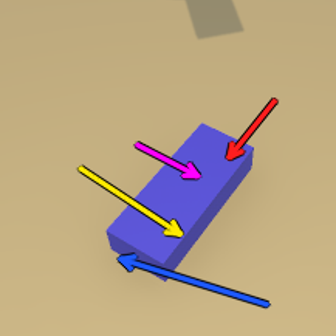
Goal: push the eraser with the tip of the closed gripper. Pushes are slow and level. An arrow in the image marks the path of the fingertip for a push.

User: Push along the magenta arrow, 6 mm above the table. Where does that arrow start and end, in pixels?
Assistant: From (137, 145) to (197, 175)

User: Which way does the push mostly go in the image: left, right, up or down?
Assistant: right

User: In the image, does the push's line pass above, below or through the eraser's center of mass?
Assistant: Above it

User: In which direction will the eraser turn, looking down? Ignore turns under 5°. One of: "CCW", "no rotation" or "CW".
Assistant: CW
